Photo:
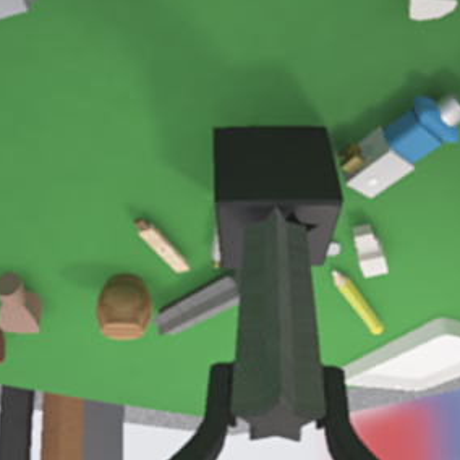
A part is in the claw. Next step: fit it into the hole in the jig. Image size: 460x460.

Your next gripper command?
Tilt the part's back end 22° to the far side, pivoting on its tip. Move the part 5.8 mm right and 6.5 mm to the far side. Then guide it straight in.
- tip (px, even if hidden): (274, 231)
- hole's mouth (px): (289, 230)
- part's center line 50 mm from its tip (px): (276, 323)
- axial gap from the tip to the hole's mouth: 4.4 mm
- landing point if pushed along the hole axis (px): (273, 222)
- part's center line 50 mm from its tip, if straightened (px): (286, 355)
